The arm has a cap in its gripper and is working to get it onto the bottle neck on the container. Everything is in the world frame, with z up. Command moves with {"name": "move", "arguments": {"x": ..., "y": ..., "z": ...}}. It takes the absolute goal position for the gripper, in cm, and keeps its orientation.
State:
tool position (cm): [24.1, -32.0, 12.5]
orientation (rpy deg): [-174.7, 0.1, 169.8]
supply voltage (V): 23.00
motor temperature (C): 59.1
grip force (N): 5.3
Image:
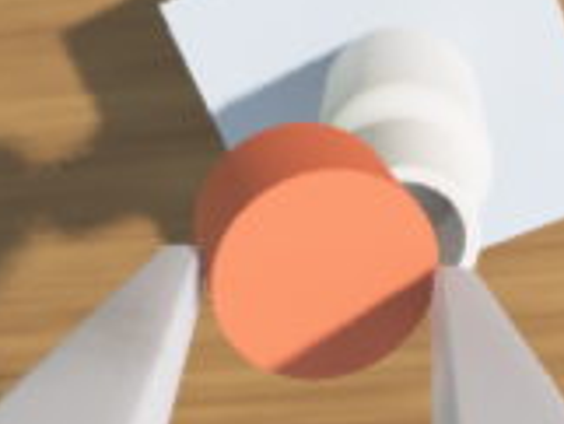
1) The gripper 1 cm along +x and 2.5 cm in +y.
{"name": "move", "arguments": {"x": 25.1, "y": -29.5, "z": 12.5}}
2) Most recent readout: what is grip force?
5.3 N
